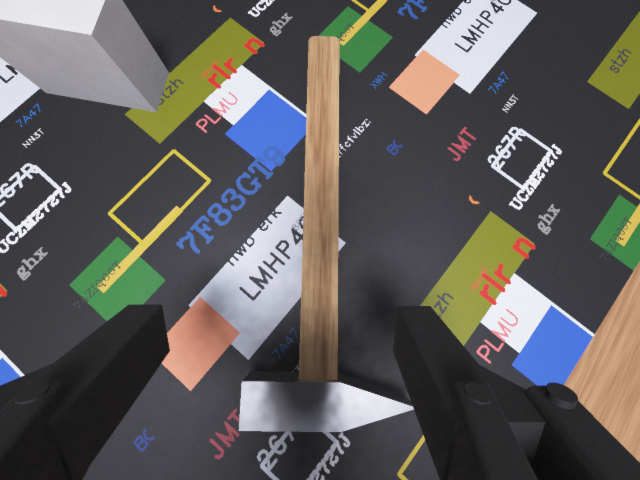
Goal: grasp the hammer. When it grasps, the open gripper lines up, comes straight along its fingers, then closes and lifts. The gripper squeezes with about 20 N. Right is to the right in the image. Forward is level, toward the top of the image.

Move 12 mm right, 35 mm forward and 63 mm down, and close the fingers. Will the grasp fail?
No.

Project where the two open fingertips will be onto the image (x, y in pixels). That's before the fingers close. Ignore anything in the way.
(254, 249) and (383, 250)

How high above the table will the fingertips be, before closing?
13 mm

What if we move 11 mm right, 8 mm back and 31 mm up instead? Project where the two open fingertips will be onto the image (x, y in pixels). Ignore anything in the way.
(138, 388) and (493, 388)

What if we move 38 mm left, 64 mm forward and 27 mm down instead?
(121, 165) and (281, 167)

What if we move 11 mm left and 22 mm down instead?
(164, 323) and (348, 324)

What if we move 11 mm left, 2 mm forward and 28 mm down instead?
(172, 317) and (348, 317)

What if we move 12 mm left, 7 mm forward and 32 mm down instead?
(177, 303) and (345, 304)

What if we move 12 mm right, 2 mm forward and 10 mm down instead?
(217, 321) and (422, 322)

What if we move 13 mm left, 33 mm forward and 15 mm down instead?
(160, 230) and (345, 232)
